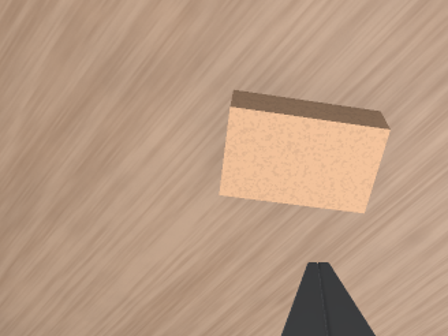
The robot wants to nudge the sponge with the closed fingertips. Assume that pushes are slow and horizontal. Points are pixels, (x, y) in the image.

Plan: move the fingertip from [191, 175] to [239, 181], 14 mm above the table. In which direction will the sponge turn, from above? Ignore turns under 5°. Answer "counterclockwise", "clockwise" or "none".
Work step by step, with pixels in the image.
In the image, it goes mostly right.
The center of mass is at [300, 152].
The push's line passes below the center of mass.
Pushing right, below the center of mass, turns it counterclockwise.
Answer: counterclockwise
